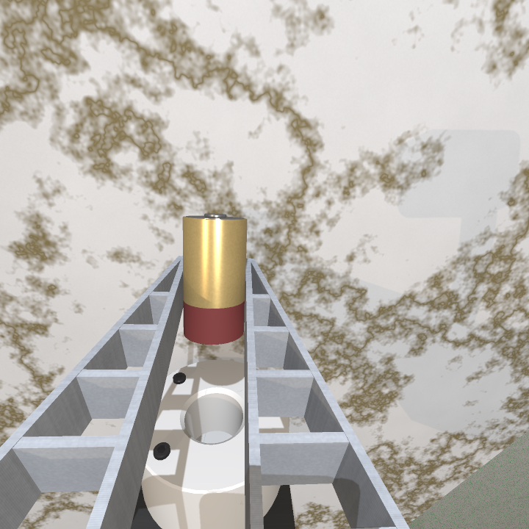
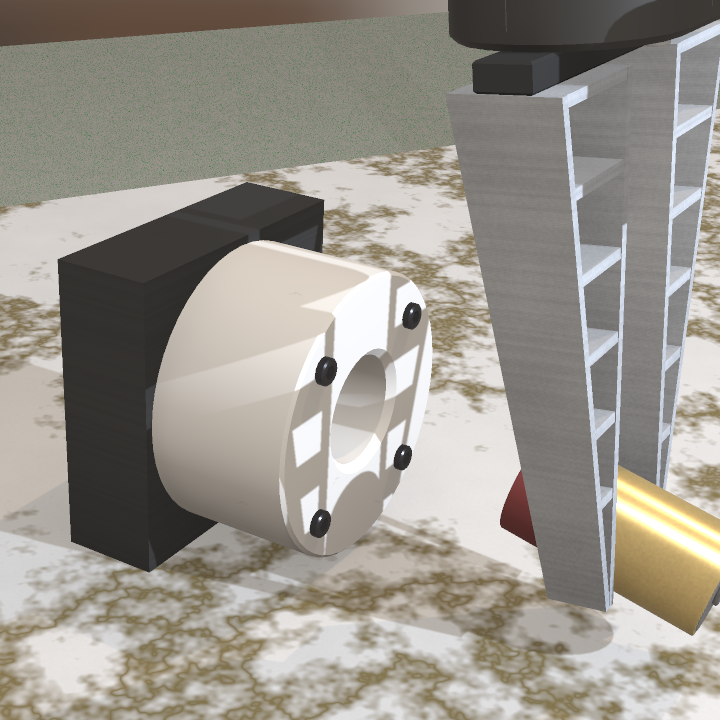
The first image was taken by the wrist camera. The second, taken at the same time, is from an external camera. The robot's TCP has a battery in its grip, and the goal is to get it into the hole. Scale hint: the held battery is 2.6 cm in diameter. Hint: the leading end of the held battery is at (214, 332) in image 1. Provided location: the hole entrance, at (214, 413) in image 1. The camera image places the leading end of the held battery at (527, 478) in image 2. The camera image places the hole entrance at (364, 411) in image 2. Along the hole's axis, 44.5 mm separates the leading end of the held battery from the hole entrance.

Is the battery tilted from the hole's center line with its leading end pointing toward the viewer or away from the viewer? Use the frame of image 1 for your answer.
Toward

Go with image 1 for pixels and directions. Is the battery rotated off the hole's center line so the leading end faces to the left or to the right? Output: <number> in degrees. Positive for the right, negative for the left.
-1

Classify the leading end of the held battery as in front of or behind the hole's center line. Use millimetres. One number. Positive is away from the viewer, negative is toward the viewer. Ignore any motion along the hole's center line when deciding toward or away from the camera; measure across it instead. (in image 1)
4.8

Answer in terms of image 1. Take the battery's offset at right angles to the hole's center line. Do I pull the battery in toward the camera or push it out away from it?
Pull it in toward the camera, 4.8 mm.
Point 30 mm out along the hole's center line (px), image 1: (214, 365)
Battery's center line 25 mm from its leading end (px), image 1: (214, 276)
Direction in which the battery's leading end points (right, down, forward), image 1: [-0.04, 0.98, 0.19]
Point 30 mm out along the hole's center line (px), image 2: (472, 444)
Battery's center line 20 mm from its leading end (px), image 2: (602, 520)
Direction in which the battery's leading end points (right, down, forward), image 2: [-0.83, -0.45, 0.33]
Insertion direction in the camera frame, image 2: [-0.86, -0.25, 0.45]
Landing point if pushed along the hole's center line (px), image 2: (364, 428)
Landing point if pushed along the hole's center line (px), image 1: (214, 405)

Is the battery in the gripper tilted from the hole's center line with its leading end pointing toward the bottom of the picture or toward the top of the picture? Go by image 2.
Up
